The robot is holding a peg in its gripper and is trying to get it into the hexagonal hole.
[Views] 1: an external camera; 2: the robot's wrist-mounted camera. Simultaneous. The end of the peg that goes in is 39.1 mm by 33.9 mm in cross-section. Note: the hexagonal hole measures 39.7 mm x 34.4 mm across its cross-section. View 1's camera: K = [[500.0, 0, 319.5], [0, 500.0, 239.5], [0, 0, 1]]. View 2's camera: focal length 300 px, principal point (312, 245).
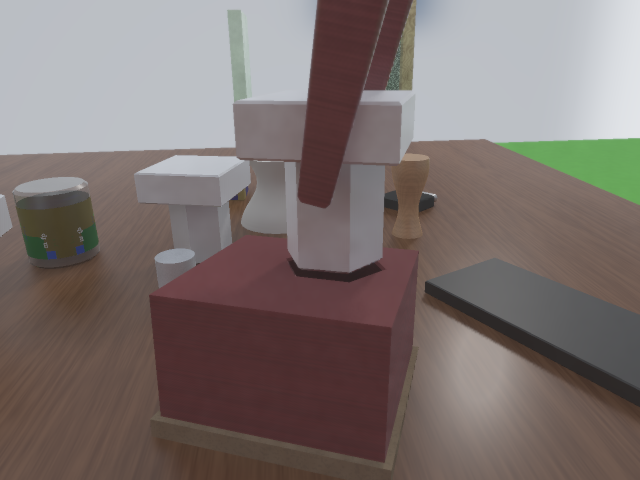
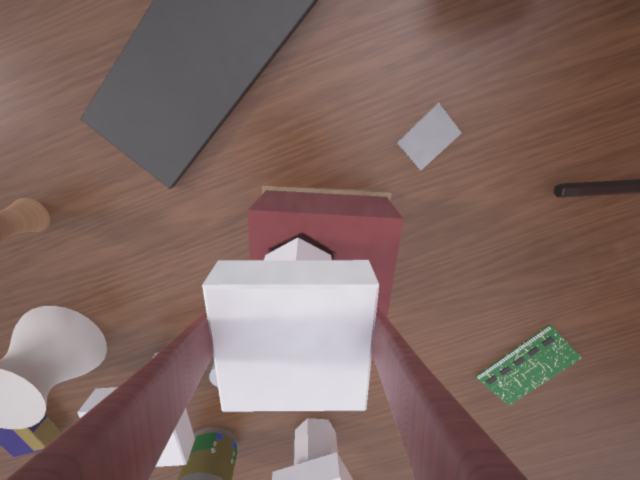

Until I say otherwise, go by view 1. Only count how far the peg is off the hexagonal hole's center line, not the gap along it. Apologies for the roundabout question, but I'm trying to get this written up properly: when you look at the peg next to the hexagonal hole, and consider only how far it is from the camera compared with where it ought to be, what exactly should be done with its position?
Move it closer to the camera
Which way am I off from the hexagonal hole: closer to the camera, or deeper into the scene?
Deeper into the scene.
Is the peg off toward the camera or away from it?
away
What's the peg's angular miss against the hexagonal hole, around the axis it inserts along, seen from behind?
2 degrees counterclockwise
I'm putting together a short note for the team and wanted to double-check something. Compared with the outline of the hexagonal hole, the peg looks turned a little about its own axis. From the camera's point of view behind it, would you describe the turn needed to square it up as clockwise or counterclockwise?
Clockwise
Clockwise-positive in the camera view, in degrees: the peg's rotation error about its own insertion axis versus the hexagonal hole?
-2°
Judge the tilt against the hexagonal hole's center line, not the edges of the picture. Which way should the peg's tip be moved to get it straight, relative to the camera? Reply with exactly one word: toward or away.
toward
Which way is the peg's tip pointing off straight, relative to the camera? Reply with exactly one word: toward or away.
away
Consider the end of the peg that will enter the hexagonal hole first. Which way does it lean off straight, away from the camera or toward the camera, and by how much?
Away from the camera, 4°
